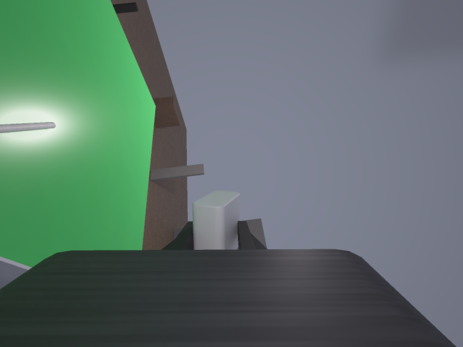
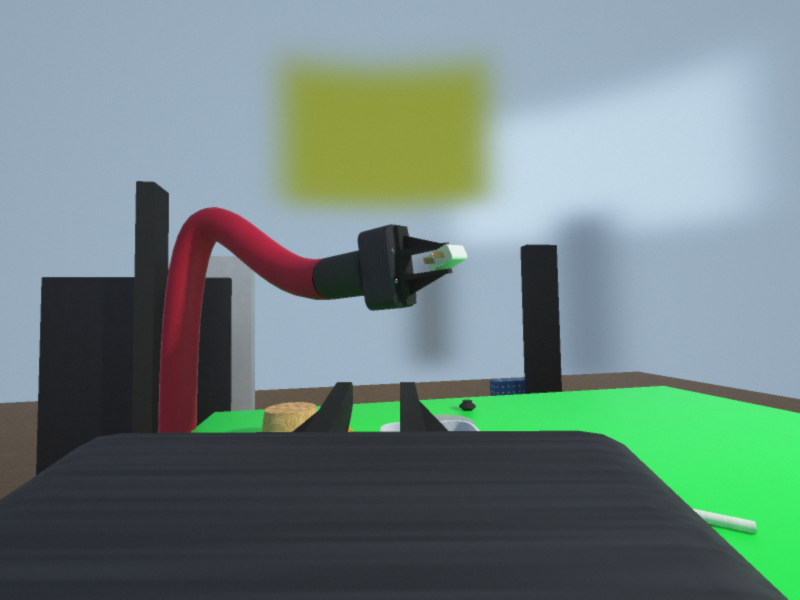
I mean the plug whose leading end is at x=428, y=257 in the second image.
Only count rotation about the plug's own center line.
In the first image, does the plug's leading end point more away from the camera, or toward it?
away
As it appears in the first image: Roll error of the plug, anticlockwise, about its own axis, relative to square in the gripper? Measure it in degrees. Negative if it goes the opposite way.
-19
